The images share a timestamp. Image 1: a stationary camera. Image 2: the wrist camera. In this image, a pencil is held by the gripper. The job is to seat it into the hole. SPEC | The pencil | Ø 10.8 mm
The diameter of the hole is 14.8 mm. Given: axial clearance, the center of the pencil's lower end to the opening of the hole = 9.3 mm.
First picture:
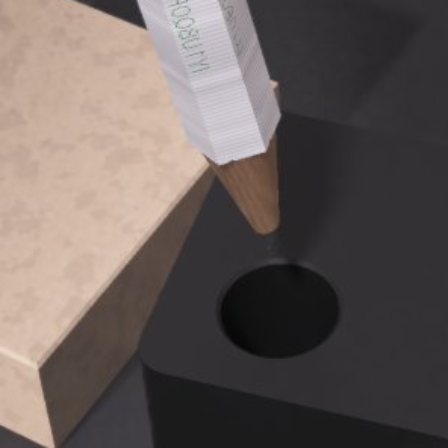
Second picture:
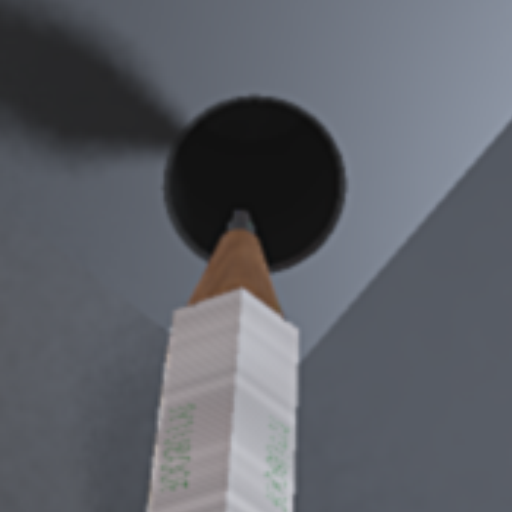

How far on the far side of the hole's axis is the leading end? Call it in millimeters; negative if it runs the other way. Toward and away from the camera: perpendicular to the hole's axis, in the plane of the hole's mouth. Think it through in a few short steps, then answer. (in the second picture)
The second picture: leading end at [241, 215], hole at [254, 186]
The first picture: leading end at [275, 252], hole at [279, 307]
Let g be the gap along the axis, d the offset away from the second picture's camera, and s the offset to the right in the second picture
s ≈ -1.2 mm
In the second picture it looks 2.3 mm out along the axis: 0.28 g + 0.96 d + 0.01 s = 2.3
In the first picture it looks 6.7 mm out along the axis: 0.61 g - 0.27 d - 0.74 s = 6.7
Solving: g = 9.4 mm, d = -0.3 mm
So: -0.3

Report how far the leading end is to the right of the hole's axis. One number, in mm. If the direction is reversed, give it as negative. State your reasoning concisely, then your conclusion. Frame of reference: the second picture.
Leading end at [241, 215], hole at [254, 186]
Gap along the axis ≈ 9.3 mm
Pushed straight in, it lands at [240, 183]
Its miss has a component of 13.7 px left
Scale that way ≈ 11.6 px/mm
Offset = 13.7 / 11.6 = 1.2 mm
So: -1.2

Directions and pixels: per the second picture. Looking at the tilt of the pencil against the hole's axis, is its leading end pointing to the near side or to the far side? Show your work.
Leading end at [241, 215]
30 mm back along its center line: [227, 400]
If it were straight, that would be at [245, 341]
The difference has a component of 59.9 px to the far side
At about 13.04 px/mm, that's 59.9 / 13.04 = 4.6 mm
Its tail end leans asin(4.6 / 30) = 9° that way, so its leading end points to the near side
So: Near side
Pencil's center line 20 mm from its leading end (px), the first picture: [240, 145]
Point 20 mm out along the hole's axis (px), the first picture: [272, 202]
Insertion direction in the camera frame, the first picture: [-0.05, 0.70, 0.71]
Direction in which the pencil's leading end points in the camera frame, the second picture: [0.04, -0.60, 0.80]
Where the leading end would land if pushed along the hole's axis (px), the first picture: [278, 299]
